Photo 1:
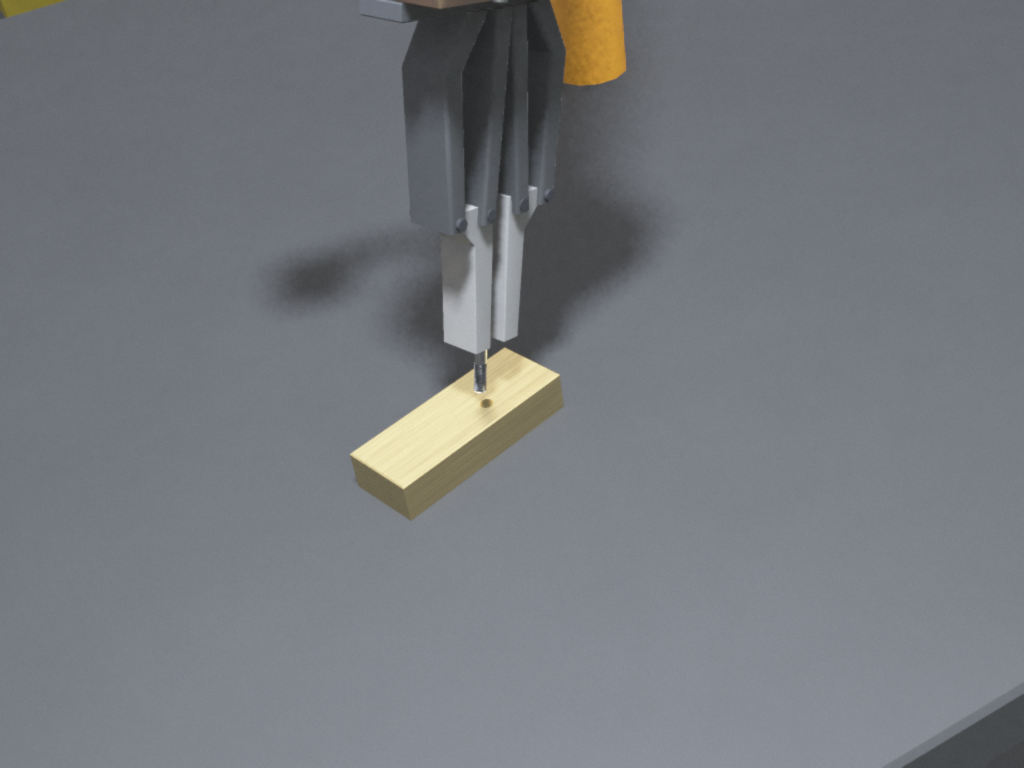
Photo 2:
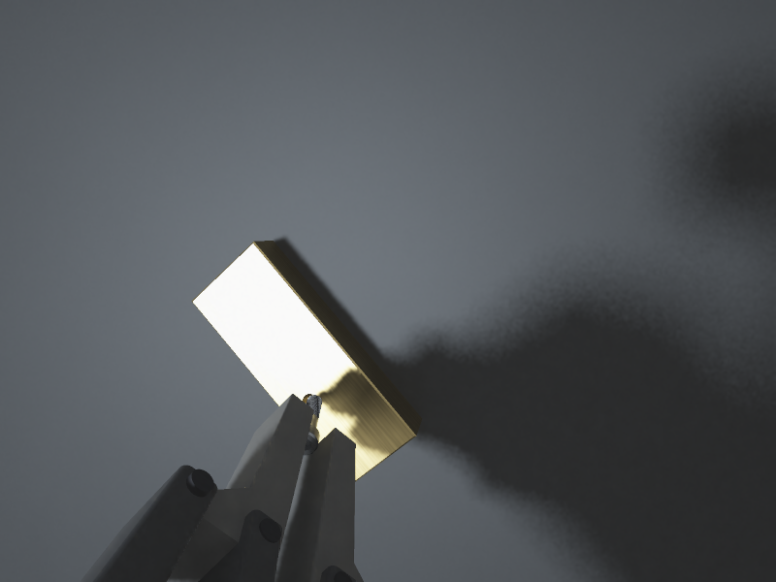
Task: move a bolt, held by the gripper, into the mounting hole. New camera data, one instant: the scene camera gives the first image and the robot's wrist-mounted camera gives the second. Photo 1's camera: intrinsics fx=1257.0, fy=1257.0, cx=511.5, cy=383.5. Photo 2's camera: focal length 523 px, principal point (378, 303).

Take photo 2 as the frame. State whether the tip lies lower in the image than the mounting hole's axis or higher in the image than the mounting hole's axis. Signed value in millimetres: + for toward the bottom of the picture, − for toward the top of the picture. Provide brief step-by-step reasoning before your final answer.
Tip at (314, 401), mounting hole at (310, 401)
Gap along the axis ≈ 4.4 mm
Pushed straight in, it lands at (318, 397)
Its miss has a component of 5.1 px toward the top of the picture
Scale that way ≈ 2.93 px/mm
Offset = 5.1 / 2.93 = 1.7 mm
So: -1.7

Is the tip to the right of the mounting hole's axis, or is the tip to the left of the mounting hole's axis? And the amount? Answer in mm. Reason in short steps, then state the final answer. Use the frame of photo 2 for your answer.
Tip at (314, 401), mounting hole at (310, 401)
Gap along the axis ≈ 4.4 mm
Pushed straight in, it lands at (318, 397)
Its miss has a component of 8.7 px to the right
Scale that way ≈ 2.91 px/mm
Offset = 8.7 / 2.91 = 3.0 mm
So: 3.0 mm right
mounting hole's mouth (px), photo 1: (486, 403)
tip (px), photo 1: (479, 390)
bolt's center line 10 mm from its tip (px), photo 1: (480, 366)
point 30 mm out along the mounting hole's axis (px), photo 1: (475, 340)
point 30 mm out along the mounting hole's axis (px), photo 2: (275, 436)
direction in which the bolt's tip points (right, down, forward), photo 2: [0.00, -0.30, 0.95]
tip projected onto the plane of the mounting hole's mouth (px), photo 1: (481, 399)
